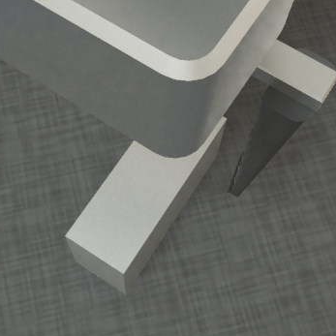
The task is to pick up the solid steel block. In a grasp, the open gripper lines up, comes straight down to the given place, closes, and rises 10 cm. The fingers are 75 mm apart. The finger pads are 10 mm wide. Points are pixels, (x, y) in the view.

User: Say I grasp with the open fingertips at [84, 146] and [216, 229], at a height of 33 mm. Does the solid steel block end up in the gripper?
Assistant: Yes
